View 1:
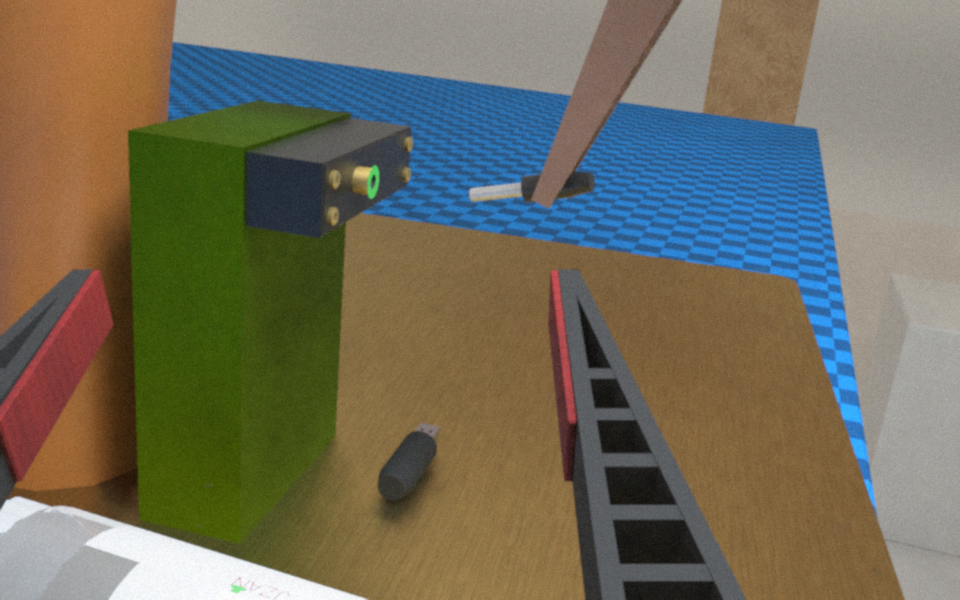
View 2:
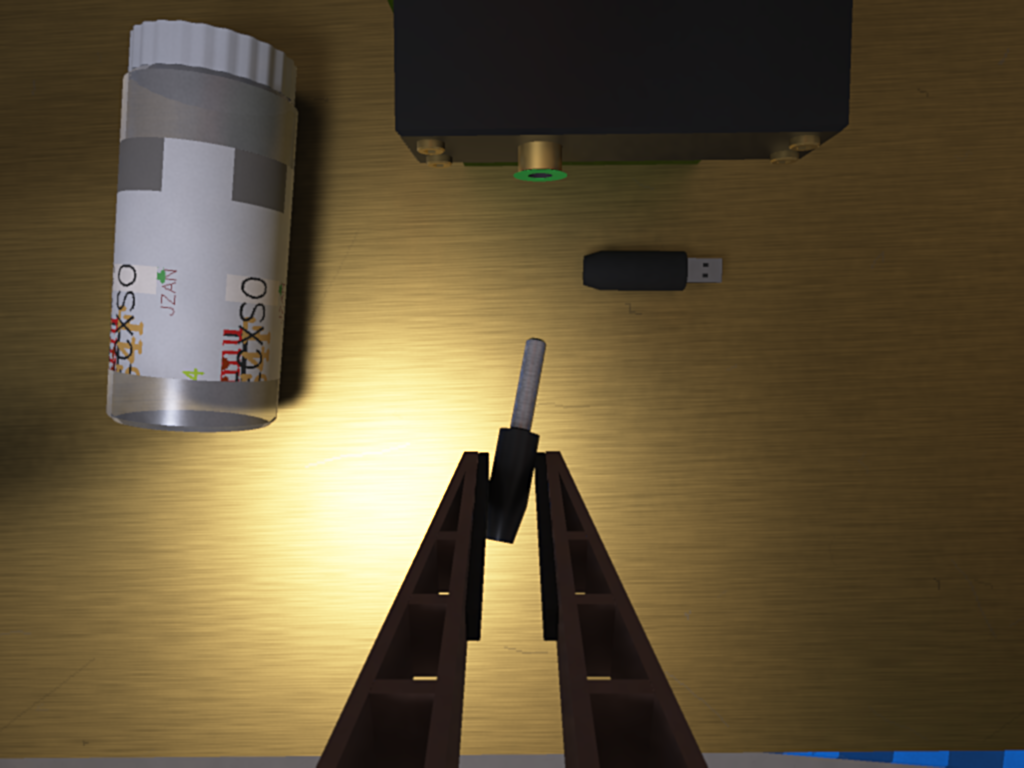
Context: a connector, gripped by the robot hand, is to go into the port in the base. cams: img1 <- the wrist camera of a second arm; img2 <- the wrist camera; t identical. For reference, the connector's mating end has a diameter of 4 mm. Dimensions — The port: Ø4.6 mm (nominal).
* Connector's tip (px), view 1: (470, 195)
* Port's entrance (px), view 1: (373, 182)
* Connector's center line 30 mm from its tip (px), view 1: (564, 184)
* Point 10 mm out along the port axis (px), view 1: (404, 186)
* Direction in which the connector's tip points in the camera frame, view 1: [-0.90, 0.05, 0.44]
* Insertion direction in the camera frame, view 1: [-0.97, -0.17, 0.20]
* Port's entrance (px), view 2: (540, 175)
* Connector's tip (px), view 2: (536, 340)
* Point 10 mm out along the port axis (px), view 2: (540, 229)
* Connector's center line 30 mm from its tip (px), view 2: (507, 496)
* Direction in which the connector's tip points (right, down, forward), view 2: [0.18, -0.96, 0.20]
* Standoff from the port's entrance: 31 mm
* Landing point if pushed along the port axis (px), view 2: (537, 174)
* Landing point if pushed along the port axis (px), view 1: (372, 180)
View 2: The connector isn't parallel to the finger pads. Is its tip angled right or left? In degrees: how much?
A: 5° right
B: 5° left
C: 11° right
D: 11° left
C
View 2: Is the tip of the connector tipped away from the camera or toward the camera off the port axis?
Away
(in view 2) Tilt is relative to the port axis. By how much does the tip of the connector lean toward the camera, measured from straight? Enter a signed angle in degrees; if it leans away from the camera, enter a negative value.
-16°
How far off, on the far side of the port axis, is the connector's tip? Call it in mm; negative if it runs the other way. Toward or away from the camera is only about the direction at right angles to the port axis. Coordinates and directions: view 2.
-1
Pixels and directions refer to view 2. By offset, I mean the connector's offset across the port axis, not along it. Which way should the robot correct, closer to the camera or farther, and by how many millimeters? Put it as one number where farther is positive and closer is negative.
+1 mm
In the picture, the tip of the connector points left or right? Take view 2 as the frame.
right
